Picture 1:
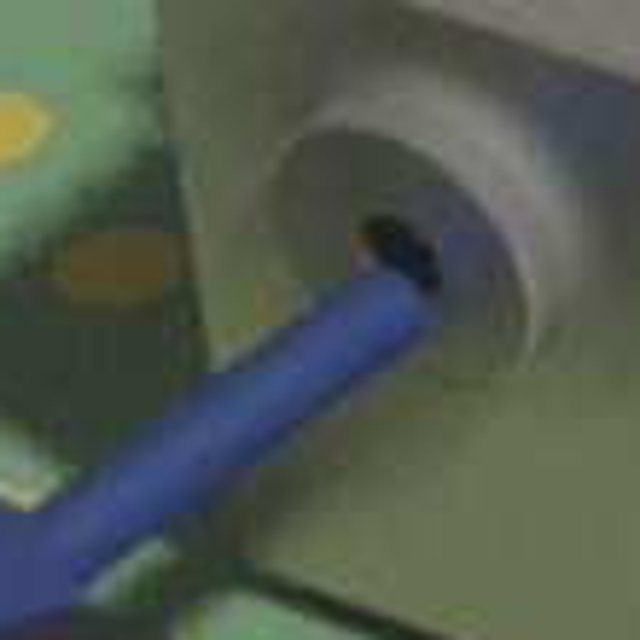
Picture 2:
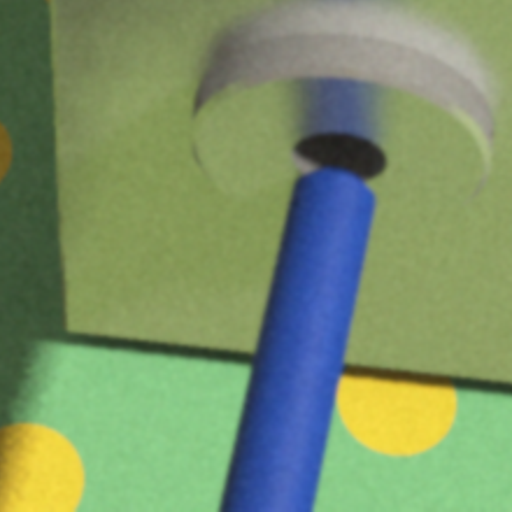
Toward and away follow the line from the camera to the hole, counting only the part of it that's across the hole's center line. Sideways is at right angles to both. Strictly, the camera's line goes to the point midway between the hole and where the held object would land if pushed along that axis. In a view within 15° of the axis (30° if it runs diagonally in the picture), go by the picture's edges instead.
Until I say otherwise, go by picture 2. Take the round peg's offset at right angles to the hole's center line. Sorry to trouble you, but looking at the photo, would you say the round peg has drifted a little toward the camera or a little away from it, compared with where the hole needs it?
away
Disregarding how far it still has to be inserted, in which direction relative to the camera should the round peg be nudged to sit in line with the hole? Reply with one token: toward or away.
toward
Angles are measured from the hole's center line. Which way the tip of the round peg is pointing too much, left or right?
It points too much to the right.
